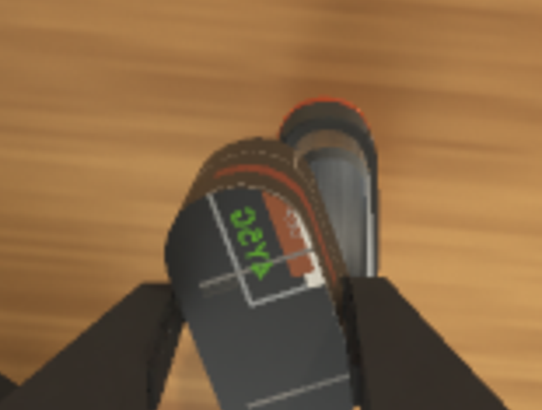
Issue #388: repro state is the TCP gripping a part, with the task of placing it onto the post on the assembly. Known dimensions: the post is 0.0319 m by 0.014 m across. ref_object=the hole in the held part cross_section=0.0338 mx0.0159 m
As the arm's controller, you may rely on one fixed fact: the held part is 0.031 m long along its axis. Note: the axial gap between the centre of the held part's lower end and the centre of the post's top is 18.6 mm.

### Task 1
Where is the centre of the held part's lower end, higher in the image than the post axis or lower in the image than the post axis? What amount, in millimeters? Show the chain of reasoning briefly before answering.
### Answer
Leading end at [276, 253], post at [330, 241]
Gap along the axis ≈ 18.6 mm
Pushed straight on, it lands at [279, 226]
Its miss has a component of 14.7 px toward the top of the picture
Scale that way ≈ 5.78 px/mm
Offset = 14.7 / 5.78 = 2.5 mm
Final answer: higher, 2.5 mm
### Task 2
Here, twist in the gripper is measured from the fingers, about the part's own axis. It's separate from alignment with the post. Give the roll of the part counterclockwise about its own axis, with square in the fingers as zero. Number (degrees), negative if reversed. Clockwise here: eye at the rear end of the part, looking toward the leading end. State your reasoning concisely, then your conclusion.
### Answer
Across its leading end, its midline runs from [219, 271] to [335, 234]
Square in the fingers, that would run from [215, 254] to [338, 252]
So it's rolled about 18° counterclockwise
Final answer: 18
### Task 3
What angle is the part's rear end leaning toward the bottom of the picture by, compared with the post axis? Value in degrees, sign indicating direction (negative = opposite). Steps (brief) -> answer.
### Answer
Leading end at [276, 253]
30 mm back along its center line: [263, 320]
If it were straight, that would be at [272, 309]
The difference has a component of 11.6 px toward the bottom of the picture
At about 7.29 px/mm, that's 11.6 / 7.29 = 1.6 mm
Its rear end leans asin(1.6 / 30) = 3° that way, so its leading end points toward the top of the picture
Final answer: 3
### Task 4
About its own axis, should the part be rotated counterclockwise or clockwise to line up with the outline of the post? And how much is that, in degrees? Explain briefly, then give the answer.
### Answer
Across its leading end, its midline runs from [219, 271] to [335, 234]
Matched to the post, that would run from [215, 254] to [338, 252]
So it's rolled about 18° counterclockwise
Final answer: clockwise, 18 deg
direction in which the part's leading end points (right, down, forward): [0.04, -0.34, 0.94]
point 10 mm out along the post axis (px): [331, 255]
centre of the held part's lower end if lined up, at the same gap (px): [333, 269]
